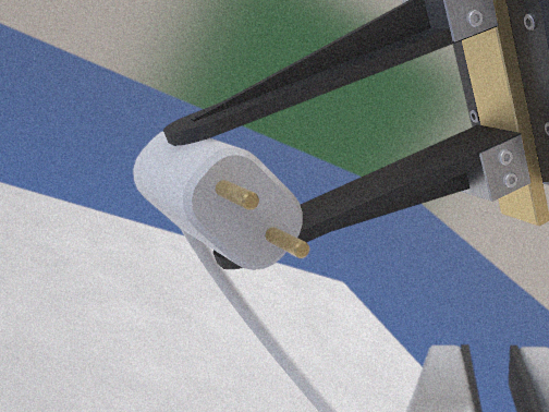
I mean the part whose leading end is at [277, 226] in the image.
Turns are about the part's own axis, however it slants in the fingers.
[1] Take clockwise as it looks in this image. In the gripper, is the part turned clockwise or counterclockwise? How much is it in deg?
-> 26° counterclockwise
